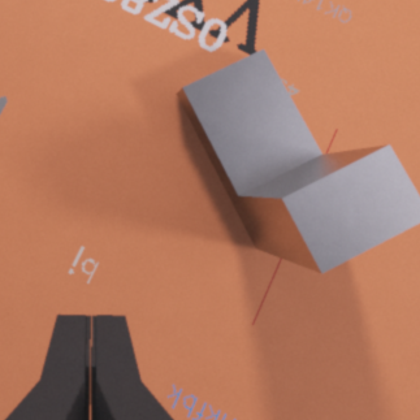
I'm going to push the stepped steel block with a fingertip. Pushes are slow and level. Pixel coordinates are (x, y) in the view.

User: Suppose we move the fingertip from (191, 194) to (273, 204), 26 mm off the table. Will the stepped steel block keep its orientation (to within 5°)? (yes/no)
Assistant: no
